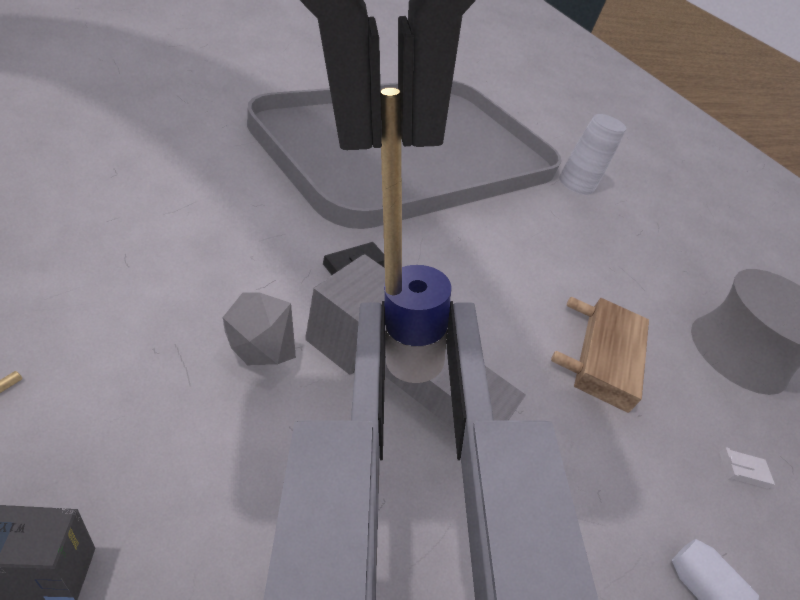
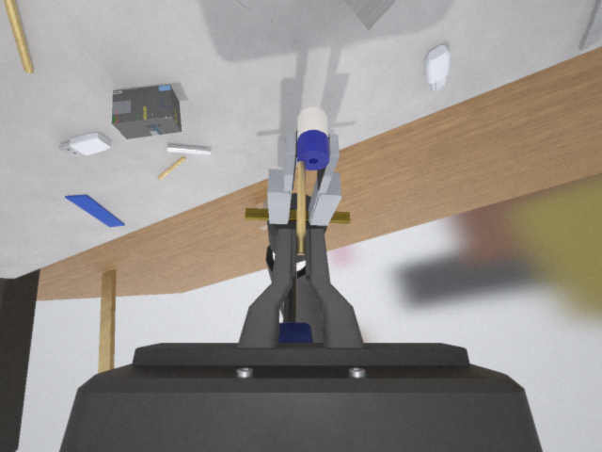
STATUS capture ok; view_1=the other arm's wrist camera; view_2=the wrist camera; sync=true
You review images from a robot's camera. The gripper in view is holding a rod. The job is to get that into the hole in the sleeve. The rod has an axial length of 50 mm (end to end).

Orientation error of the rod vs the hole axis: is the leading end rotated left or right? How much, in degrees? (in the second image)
0 degrees
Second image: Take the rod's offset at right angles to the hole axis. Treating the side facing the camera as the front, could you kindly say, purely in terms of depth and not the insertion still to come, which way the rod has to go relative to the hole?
Toward the front
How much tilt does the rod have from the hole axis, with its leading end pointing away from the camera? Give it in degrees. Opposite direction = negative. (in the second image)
+1
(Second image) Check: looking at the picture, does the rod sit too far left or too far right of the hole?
Too far left
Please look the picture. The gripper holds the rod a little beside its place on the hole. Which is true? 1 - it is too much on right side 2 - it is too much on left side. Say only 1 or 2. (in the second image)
2
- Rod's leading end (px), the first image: (393, 290)
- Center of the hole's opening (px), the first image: (417, 286)
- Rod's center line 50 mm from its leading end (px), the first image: (390, 92)
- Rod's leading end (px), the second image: (301, 162)
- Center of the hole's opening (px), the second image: (313, 161)
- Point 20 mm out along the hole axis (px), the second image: (314, 194)
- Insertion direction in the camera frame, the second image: [0.00, -0.93, 0.36]
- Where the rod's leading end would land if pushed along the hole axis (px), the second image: (301, 162)
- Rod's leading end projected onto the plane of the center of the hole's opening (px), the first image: (393, 291)
